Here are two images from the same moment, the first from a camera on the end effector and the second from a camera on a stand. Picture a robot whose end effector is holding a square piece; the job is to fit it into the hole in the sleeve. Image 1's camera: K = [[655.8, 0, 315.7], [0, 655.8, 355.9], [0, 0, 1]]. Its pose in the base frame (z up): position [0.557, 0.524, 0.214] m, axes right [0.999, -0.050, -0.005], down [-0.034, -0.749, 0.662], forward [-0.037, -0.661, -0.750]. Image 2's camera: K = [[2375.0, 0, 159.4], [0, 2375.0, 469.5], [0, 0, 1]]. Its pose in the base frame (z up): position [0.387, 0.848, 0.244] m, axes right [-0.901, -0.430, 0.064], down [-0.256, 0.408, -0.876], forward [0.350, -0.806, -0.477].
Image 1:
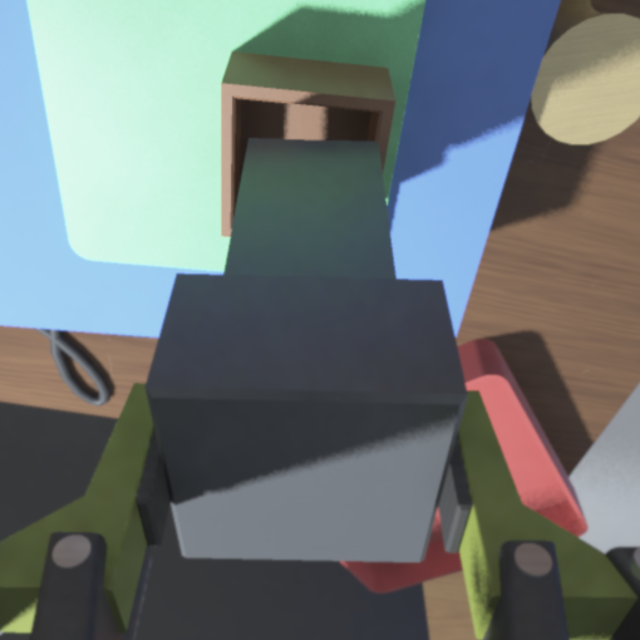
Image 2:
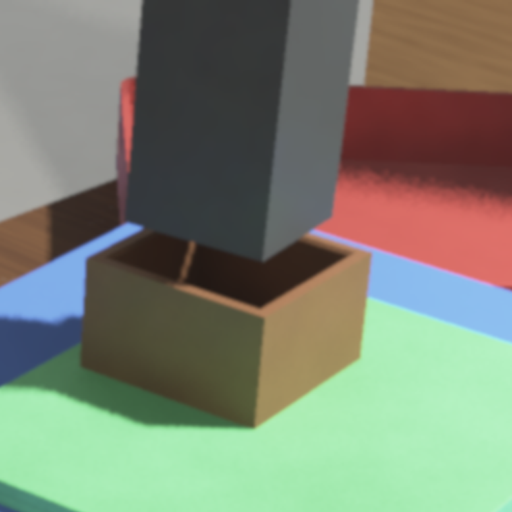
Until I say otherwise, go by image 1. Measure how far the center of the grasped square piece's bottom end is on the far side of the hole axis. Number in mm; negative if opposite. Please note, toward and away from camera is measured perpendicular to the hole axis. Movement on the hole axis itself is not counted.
4
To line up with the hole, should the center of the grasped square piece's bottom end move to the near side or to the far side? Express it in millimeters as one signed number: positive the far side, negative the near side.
-4
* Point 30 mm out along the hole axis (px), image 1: (298, 235)
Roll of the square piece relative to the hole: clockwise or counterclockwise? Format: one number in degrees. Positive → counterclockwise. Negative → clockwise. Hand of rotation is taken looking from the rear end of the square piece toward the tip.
4
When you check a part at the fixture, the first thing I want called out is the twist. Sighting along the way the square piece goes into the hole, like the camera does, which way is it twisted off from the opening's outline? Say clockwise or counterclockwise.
counterclockwise
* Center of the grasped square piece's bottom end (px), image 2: (229, 219)
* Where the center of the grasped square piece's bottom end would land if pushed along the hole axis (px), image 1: (312, 187)
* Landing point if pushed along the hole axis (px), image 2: (227, 245)
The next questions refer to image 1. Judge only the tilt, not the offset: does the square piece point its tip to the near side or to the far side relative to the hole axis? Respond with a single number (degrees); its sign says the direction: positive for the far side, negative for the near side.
-2
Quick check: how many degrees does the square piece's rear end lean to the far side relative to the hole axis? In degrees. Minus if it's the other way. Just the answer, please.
2
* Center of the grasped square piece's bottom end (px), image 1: (312, 197)
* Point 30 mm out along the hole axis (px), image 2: (243, 109)
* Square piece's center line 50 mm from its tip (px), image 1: (308, 327)
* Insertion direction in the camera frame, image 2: [-0.06, 0.88, 0.48]
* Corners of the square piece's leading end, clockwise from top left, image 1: (248, 138), (378, 141), (368, 250), (254, 247)
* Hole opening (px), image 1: (301, 173)
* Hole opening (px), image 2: (231, 254)
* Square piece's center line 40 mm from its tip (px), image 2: (249, 22)
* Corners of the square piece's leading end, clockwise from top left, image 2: (124, 222), (199, 180), (332, 217), (262, 261)
